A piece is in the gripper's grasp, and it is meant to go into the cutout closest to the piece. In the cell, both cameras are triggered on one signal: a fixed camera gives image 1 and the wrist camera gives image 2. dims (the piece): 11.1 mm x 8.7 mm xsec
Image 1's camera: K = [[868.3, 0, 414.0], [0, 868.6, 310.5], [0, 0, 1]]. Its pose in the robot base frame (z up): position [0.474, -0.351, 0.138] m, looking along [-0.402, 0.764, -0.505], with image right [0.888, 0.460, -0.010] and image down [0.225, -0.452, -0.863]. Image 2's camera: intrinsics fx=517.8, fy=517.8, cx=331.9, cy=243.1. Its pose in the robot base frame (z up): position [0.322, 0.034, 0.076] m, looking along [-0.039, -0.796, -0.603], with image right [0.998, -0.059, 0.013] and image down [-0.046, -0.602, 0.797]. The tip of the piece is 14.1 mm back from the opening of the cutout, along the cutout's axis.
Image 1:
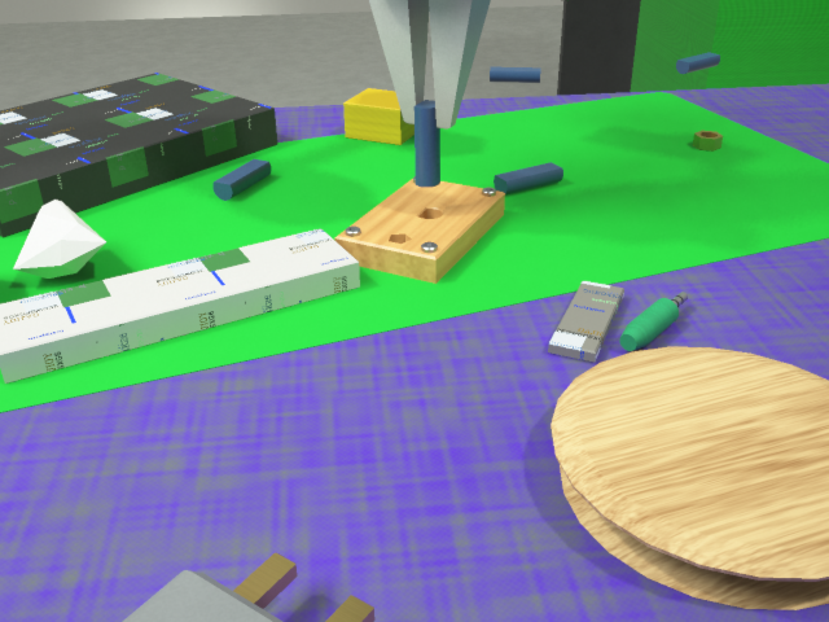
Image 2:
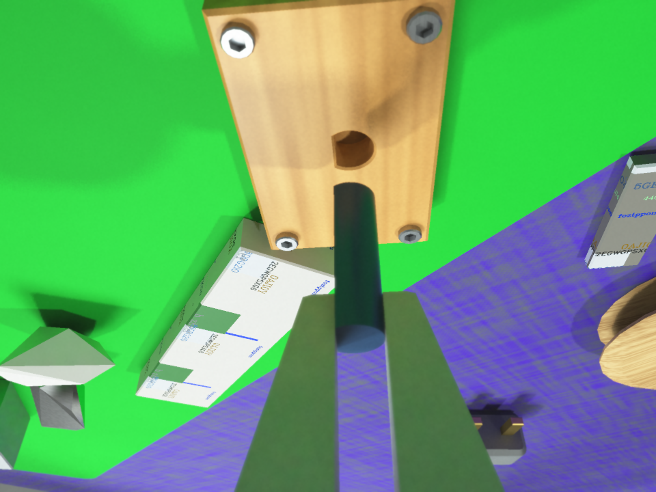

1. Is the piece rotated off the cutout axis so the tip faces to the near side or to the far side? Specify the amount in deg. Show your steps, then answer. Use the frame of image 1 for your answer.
Tip at (427, 182)
30 mm back along its center line: (426, 111)
If it were straight, that would be at (427, 111)
The difference has a component of 0.1 px to the far side
At about 0.77 px/mm, that's 0.1 / 0.77 = 0.1 mm
Its back end leans asin(0.1 / 30) = 0° that way
=> 0°
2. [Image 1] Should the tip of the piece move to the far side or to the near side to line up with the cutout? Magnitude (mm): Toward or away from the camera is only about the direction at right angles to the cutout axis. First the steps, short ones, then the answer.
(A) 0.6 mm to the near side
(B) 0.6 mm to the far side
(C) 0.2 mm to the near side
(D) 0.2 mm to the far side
Image 1: tip at (427, 182), cutout at (429, 213)
Image 2: tip at (349, 199), cutout at (349, 151)
Let g be the gap along the axis, d the offset away from image 1's camera, and s the offset to the right in image 1
s ≈ -0.9 mm
In image 1 it looks 12.6 mm out along the axis: 0.91 g + 0.41 d = 12.6
In image 2 it looks 10.3 mm out along the axis: 0.68 g - 0.66 d - 0.33 s = 10.3
Solving: g = 14.1 mm, d = -0.6 mm
=> B
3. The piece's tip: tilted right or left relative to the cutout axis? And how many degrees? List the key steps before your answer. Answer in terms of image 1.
Tip at (427, 182)
30 mm back along its center line: (426, 111)
If it were straight, that would be at (427, 111)
The difference has a component of 0.6 px left
At about 2.51 px/mm, that's 0.6 / 2.51 = 0.2 mm
Its back end leans asin(0.2 / 30) = 0° that way
=> 0°
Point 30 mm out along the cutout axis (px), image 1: (429, 145)
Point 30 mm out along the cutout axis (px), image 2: (354, 257)
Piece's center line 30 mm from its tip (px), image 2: (353, 324)
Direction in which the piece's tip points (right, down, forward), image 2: [0.00, -0.80, 0.60]
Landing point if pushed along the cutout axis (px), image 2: (347, 154)
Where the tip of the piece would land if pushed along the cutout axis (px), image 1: (427, 213)
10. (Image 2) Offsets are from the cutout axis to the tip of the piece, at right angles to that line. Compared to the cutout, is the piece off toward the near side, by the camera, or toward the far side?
Toward the far side, 1.0 mm.
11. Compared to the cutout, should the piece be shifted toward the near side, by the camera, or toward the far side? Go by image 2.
Toward the near side, 1.0 mm.
